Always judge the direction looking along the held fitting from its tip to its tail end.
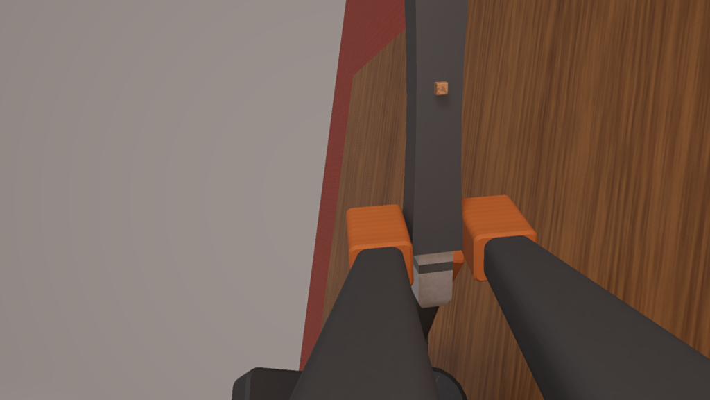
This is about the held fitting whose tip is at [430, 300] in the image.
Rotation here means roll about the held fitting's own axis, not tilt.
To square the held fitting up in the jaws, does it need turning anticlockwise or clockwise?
anticlockwise
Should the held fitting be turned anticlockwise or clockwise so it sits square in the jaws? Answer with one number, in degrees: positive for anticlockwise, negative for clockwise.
+7
